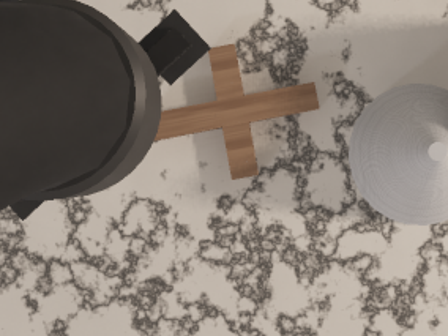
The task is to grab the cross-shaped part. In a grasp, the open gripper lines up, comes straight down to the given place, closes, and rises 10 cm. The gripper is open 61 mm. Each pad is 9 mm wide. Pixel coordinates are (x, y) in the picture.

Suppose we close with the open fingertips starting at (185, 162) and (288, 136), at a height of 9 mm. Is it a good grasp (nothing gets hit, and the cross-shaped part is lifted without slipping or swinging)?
Yes.
